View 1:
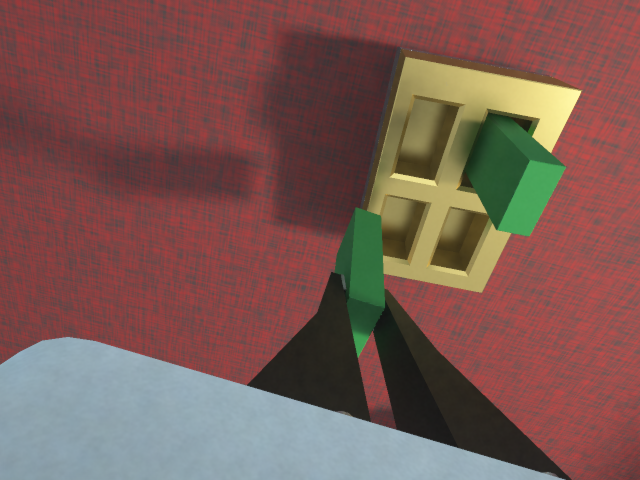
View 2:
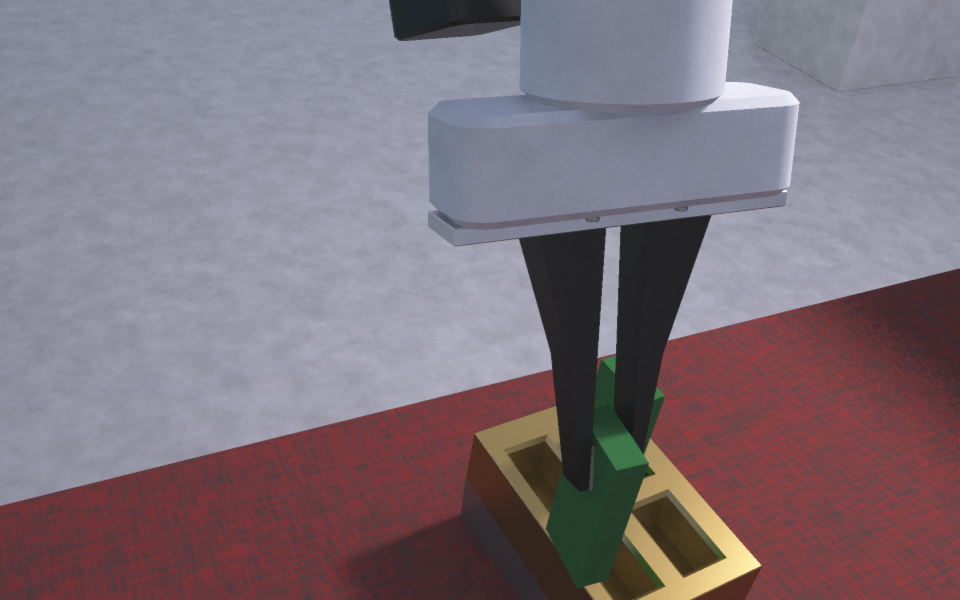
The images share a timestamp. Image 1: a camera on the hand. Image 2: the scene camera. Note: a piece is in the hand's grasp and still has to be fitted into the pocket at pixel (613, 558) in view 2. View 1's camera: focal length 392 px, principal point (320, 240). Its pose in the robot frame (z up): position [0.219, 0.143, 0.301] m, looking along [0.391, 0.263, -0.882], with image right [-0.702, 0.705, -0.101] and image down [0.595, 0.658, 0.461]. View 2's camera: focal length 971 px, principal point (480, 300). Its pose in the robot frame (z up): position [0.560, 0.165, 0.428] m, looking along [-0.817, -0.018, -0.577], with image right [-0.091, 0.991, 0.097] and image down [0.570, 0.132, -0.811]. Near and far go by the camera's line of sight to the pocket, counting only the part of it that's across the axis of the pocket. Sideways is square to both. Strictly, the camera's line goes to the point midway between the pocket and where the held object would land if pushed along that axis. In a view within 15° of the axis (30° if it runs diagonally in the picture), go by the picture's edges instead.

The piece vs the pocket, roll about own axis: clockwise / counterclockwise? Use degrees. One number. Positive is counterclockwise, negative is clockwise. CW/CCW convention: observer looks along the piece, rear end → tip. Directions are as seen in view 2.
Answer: -8
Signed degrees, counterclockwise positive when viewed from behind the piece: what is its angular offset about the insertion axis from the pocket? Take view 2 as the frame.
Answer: -8
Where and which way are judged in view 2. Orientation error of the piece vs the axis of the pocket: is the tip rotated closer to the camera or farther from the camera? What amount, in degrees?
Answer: 0°
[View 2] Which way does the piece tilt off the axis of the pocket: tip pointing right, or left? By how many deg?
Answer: 0°
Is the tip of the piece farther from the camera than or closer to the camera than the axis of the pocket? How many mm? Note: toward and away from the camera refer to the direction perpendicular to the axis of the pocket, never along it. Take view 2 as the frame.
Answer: closer, 16.9 mm
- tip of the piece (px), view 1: (358, 235)
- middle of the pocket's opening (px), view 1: (398, 231)
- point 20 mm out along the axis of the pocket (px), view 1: (400, 250)
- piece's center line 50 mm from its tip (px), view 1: (354, 294)
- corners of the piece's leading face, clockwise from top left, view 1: (355, 206), (381, 215), (360, 261), (336, 253)
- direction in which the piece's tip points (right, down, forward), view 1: [0.11, -0.52, 0.85]
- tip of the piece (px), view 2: (575, 554)
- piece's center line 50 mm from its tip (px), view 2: (600, 475)
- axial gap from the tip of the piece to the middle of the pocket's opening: 14.6 mm
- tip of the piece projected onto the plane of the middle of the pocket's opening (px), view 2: (568, 575)
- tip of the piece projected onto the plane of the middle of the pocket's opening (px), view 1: (359, 222)
